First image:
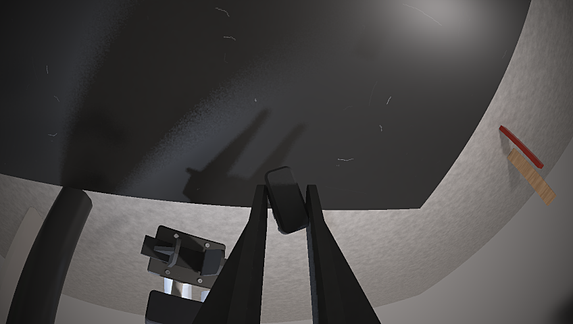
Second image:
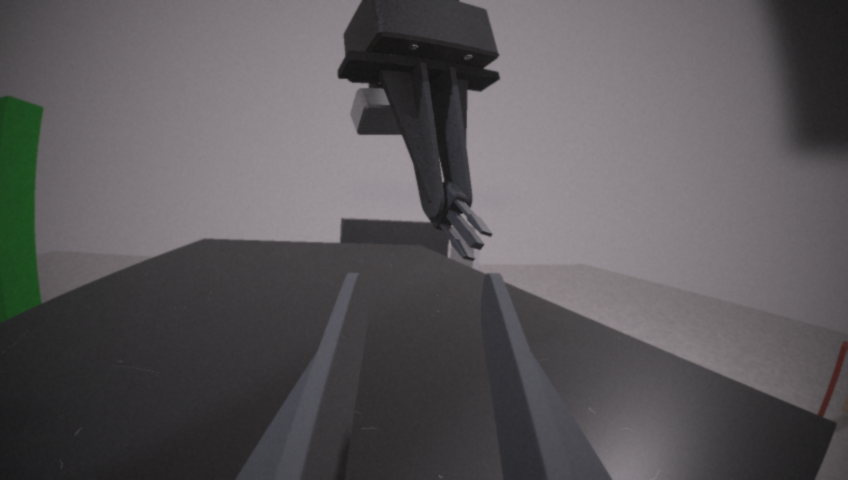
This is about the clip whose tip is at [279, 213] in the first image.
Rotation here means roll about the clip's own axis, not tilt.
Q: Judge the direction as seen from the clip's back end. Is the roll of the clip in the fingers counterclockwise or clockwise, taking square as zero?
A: counterclockwise
